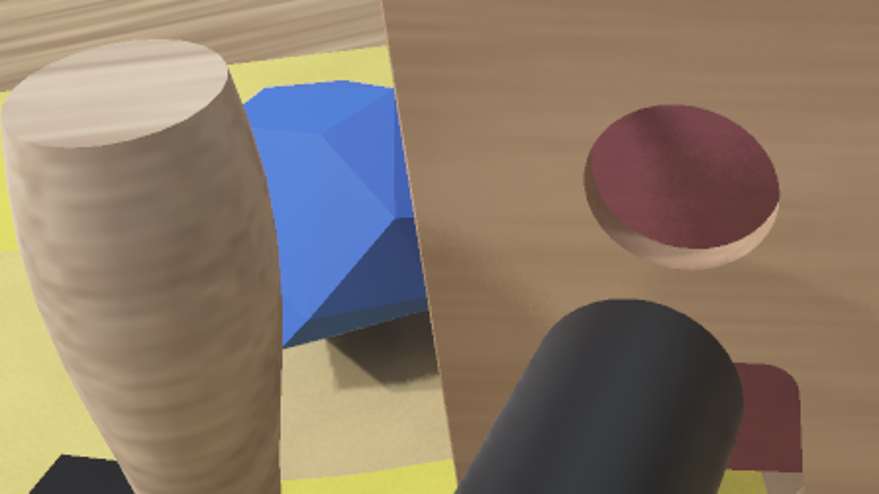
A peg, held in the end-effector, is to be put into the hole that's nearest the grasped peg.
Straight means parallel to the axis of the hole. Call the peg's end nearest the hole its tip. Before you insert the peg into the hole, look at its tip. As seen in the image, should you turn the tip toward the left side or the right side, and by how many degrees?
The left side, 5 degrees
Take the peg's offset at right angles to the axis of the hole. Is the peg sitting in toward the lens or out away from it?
in
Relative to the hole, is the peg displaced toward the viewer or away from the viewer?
Toward the viewer
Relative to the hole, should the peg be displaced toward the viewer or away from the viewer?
Away from the viewer
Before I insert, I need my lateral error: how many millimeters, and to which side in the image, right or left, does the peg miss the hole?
1.8 mm, right
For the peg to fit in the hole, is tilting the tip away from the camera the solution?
No
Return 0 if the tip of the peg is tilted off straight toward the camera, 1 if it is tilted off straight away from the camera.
1
